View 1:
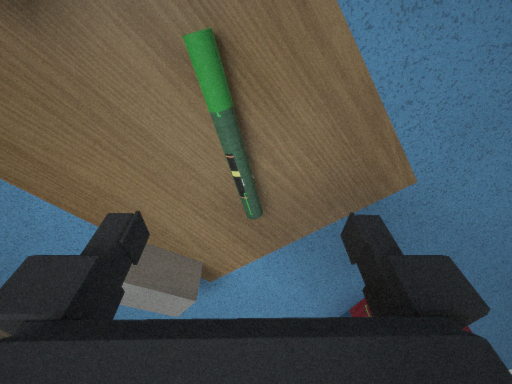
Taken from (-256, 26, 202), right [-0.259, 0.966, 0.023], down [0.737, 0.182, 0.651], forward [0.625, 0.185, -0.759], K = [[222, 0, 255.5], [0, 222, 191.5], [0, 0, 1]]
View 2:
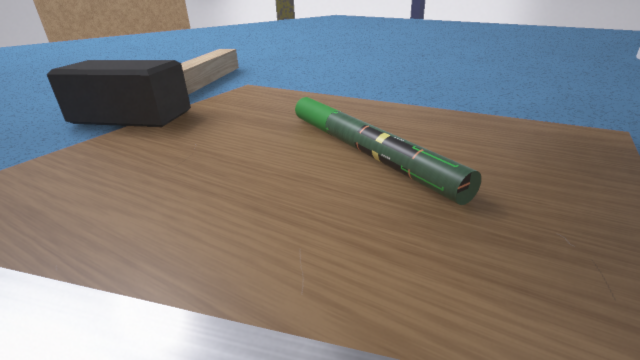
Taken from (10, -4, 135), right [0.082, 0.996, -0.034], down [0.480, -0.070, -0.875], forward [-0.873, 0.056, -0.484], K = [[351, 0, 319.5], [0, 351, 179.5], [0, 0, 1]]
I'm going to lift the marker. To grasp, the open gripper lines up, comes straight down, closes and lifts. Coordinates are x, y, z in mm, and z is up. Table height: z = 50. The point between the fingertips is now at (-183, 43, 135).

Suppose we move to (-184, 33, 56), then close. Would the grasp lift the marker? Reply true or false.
true
